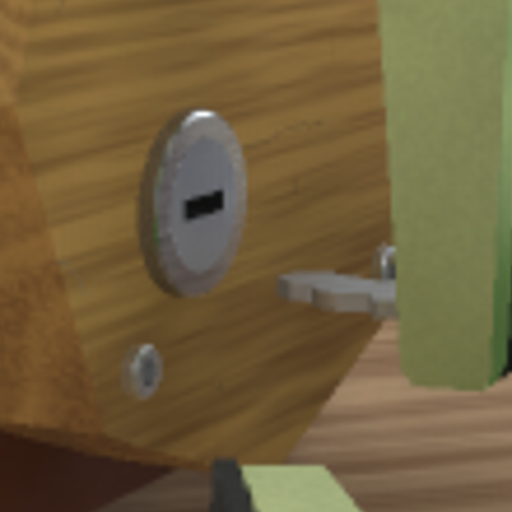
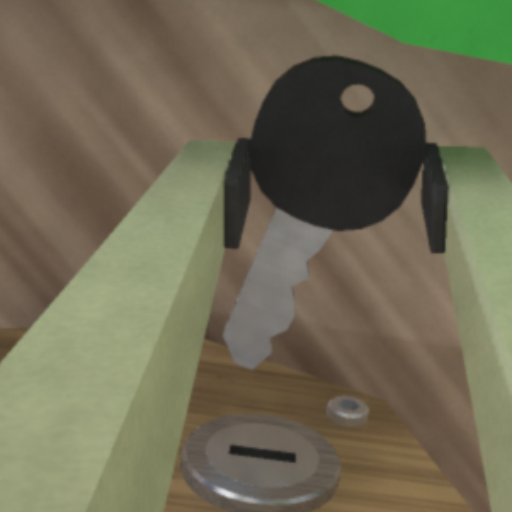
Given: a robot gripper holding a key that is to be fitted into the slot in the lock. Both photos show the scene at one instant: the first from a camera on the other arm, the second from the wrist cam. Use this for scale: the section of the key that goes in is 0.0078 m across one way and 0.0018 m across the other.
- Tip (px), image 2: (244, 363)
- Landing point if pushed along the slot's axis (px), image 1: (223, 277)
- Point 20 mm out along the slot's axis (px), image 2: (285, 303)
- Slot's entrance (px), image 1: (204, 205)
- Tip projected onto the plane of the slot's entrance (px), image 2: (236, 414)
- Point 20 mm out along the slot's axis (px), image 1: (382, 219)
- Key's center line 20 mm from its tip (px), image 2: (303, 225)
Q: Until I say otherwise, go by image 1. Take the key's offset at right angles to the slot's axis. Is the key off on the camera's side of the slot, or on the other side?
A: the other side
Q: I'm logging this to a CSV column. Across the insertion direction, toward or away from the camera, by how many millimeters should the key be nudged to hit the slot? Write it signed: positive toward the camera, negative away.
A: 6
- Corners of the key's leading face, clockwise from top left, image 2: (236, 356), (253, 362), (252, 369), (234, 363)
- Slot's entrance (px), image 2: (262, 454)
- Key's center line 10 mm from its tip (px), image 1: (360, 297)
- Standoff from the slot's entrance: 7 mm
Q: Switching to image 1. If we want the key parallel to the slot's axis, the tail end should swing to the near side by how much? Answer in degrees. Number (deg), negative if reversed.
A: -13
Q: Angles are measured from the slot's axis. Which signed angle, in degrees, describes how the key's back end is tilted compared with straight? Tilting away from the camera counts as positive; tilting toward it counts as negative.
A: -13°
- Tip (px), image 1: (285, 283)
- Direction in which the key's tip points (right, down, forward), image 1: [-0.67, -0.19, 0.72]
